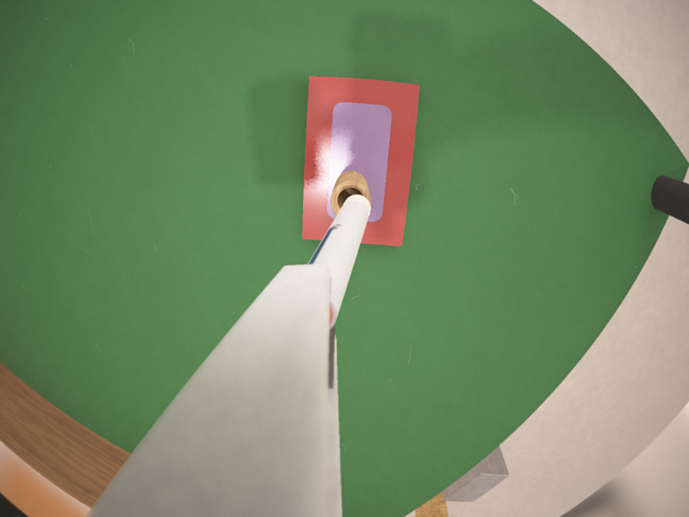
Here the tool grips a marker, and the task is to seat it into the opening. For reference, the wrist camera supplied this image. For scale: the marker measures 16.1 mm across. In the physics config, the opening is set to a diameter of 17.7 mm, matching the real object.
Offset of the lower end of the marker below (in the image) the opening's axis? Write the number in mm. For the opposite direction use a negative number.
-0.3

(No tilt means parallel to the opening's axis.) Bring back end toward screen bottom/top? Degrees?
Toward screen top, 3°

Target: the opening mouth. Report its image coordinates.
(350, 201)

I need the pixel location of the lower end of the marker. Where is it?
(357, 207)

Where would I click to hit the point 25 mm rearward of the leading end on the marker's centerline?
(351, 221)

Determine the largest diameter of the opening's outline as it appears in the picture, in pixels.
27

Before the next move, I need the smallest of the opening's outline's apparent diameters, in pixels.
26

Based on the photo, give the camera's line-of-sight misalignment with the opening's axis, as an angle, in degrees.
13

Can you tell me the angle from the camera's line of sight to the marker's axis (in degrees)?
18

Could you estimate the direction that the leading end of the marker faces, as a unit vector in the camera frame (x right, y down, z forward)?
[0.17, -0.43, 0.89]

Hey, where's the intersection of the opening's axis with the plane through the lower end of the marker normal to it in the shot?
(350, 207)

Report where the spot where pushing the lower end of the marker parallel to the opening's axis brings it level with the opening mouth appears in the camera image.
(357, 201)
